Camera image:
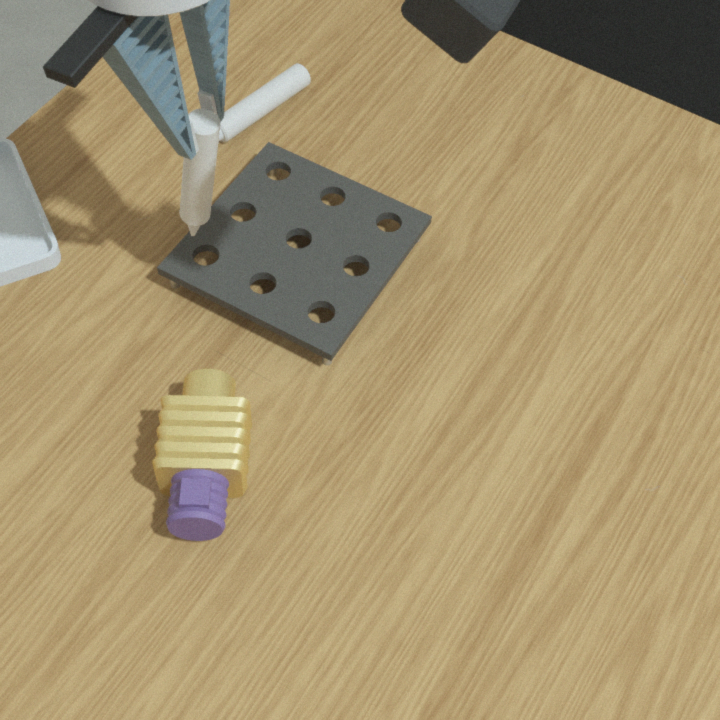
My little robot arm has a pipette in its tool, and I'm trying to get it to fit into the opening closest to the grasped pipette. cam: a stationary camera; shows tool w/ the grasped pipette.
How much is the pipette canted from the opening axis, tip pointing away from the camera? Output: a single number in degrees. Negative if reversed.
6.6

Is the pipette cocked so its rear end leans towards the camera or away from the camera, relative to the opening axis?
Towards

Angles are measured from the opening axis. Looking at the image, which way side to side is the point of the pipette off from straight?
Left

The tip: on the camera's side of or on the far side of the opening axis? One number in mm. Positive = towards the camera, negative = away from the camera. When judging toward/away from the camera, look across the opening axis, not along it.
6.6

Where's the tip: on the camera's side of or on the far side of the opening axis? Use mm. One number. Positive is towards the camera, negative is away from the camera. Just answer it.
6.6

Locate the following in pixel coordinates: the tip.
(192, 234)

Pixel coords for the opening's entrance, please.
(206, 254)

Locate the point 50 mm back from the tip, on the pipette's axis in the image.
(198, 172)

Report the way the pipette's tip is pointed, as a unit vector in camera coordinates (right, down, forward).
[-0.19, 0.48, 0.86]

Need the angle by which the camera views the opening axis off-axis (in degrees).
39.4°

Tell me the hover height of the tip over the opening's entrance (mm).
24.9 mm

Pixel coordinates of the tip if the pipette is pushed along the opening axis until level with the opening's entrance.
(197, 266)

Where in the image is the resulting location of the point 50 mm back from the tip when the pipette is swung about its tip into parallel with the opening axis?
(183, 163)
